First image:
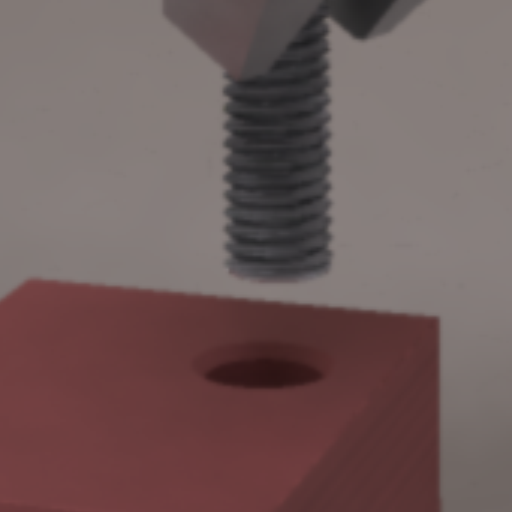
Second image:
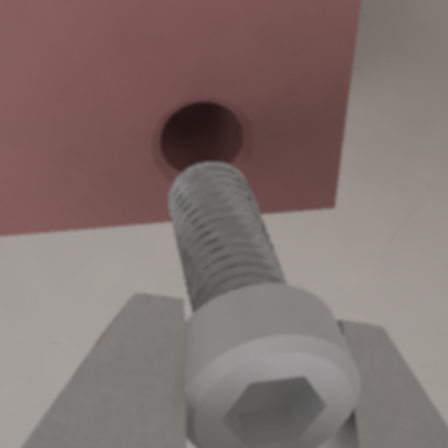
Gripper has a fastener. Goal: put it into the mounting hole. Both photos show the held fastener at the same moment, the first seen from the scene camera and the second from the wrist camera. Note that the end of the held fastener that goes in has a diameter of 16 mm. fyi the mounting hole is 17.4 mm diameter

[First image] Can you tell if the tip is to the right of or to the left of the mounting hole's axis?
Right

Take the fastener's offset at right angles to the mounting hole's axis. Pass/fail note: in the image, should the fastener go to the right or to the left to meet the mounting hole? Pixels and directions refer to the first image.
To the left

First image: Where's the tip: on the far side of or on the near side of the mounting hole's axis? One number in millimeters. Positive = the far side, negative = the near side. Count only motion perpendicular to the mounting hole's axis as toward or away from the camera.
-2

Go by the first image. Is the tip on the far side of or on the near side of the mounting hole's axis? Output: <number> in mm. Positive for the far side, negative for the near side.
-2
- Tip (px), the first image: (278, 268)
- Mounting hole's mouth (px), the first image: (263, 364)
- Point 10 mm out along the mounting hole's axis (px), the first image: (263, 297)
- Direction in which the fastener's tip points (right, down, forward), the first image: [0.01, 1.00, 0.09]
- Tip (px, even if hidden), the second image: (208, 195)
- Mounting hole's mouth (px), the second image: (203, 144)
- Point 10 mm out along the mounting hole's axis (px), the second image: (211, 169)
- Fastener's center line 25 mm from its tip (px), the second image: (233, 277)
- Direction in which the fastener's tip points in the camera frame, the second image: [-0.20, -0.56, 0.80]
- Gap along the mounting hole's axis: 15 mm
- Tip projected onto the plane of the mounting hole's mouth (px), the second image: (197, 157)
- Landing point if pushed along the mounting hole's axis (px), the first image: (279, 369)
